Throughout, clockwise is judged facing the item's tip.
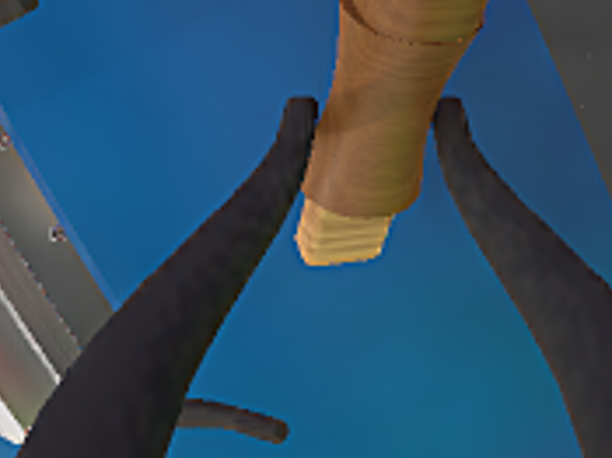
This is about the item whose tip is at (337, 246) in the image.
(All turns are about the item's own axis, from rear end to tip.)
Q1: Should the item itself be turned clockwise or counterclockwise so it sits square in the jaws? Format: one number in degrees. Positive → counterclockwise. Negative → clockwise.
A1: 19.8
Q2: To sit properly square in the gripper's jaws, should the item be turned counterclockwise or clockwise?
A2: Counterclockwise
